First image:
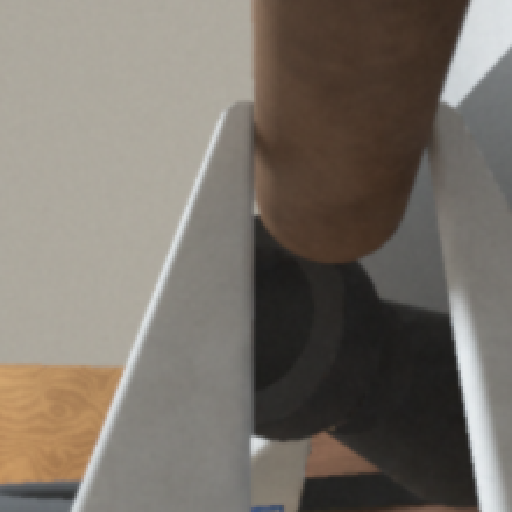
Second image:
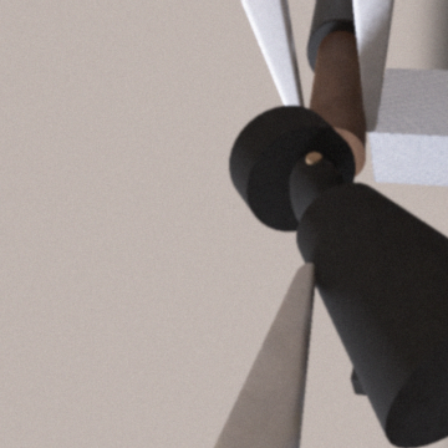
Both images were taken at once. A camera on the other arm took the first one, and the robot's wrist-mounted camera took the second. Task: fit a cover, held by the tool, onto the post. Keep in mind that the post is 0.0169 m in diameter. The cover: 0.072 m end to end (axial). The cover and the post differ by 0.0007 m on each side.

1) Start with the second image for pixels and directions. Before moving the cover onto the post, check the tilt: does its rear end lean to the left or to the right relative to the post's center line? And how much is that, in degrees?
Right, 30°
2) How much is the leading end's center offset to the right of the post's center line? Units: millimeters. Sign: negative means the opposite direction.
-12.0
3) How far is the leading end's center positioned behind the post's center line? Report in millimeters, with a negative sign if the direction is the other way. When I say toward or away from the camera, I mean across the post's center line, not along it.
-6.5
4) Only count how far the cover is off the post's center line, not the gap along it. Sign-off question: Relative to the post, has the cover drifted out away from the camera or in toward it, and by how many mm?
In toward the camera, 6.5 mm
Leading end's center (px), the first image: (246,317)
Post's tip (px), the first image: (331,192)
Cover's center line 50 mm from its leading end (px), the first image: (409,389)
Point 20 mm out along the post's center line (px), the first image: (322,257)
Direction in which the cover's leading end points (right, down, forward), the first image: [-0.51, -0.35, -0.79]
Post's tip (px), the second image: (334,156)
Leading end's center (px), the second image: (284,159)
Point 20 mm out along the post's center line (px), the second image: (330,203)
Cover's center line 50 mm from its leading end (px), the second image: (399,293)
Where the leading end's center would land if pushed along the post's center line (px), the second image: (290,126)
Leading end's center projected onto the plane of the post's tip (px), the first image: (244,274)
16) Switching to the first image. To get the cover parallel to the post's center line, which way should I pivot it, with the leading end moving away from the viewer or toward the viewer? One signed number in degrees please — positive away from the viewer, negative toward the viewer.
5
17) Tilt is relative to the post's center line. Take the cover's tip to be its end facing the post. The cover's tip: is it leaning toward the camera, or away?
toward
